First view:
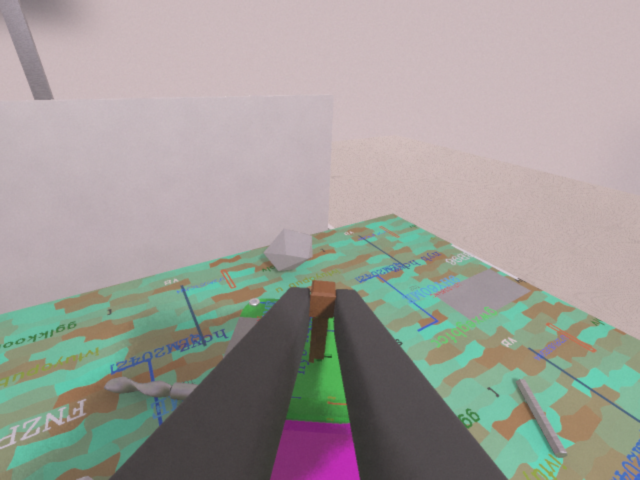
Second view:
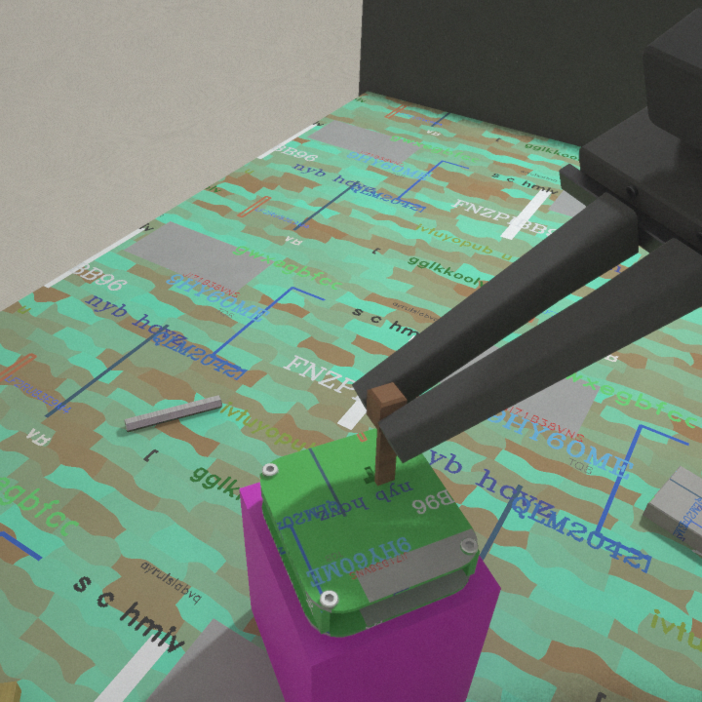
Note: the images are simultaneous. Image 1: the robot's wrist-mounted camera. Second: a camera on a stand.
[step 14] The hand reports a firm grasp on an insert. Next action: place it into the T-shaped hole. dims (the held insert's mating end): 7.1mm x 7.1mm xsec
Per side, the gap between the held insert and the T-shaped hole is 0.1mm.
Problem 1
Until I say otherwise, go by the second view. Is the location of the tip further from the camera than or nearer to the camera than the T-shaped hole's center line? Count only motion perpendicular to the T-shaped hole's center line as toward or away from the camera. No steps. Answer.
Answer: Nearer

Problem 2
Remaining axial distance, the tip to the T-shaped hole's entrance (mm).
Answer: 1 mm

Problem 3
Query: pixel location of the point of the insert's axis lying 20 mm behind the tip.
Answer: (384, 438)

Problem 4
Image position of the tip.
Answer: (381, 476)

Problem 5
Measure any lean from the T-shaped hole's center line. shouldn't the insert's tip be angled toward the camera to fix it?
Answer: no

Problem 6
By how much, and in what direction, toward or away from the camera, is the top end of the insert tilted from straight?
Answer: 2° away from the camera

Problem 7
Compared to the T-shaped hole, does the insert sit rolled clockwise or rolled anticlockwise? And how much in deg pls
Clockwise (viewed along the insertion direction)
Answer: Anticlockwise, 1 deg

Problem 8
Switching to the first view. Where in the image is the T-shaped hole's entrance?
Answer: (324, 355)

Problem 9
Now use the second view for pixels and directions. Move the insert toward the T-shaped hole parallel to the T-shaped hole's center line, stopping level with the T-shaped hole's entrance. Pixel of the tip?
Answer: (381, 479)

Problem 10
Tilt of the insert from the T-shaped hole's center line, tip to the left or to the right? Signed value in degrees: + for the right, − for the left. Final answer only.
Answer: 1

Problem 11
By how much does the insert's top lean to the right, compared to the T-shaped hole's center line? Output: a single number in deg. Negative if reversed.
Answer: -1

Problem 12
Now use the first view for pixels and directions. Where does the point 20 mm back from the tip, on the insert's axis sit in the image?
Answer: (319, 325)

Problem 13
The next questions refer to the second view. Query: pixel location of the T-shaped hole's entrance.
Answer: (371, 474)

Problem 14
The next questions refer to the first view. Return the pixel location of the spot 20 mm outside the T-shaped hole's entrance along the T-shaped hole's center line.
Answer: (325, 324)

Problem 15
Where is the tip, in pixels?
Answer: (316, 357)

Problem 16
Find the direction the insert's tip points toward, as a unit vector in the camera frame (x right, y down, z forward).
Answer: [-0.07, 0.87, 0.49]

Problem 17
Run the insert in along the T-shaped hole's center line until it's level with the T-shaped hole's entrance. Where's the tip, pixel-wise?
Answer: (316, 359)
